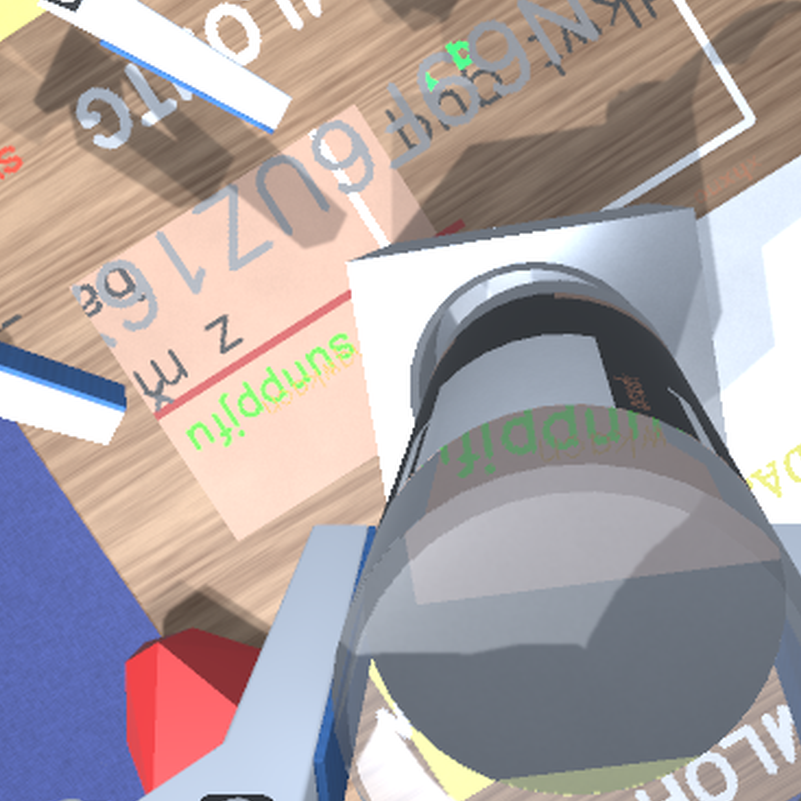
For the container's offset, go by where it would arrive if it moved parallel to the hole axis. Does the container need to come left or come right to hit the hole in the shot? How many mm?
Left, 4 mm

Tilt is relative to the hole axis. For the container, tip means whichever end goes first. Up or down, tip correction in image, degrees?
Down 5°

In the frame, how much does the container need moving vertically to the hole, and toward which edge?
1 mm, toward the bottom edge

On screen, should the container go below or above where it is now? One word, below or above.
below

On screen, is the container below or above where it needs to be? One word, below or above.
above
